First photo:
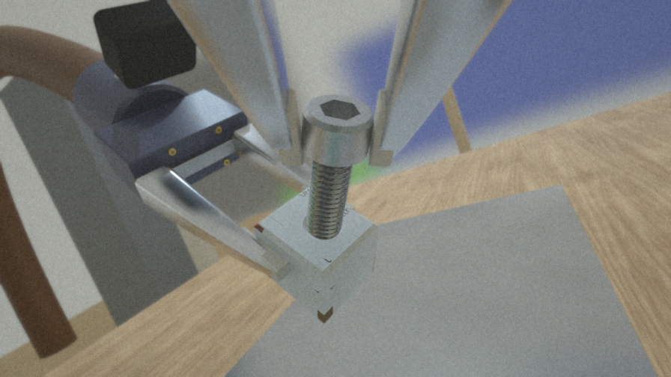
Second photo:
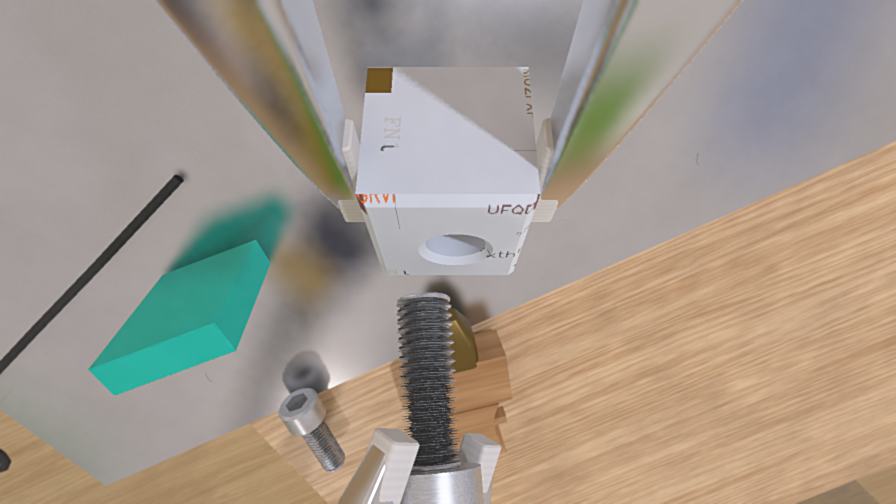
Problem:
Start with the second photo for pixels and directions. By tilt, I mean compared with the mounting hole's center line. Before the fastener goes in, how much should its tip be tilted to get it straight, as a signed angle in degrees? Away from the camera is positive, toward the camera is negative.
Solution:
+4°

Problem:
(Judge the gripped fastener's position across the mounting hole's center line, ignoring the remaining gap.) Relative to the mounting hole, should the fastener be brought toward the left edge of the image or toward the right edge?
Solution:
It should be brought toward the right edge.

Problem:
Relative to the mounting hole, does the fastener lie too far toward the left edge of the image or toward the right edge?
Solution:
It lies too far toward the left edge.

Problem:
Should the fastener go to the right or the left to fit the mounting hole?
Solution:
It should go to the right.

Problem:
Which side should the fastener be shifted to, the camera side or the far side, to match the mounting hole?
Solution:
The camera side, 9.0 mm.

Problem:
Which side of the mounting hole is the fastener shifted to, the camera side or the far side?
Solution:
The far side, 9.0 mm.

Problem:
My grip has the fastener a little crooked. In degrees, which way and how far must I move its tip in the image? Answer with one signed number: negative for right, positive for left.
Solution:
-4°
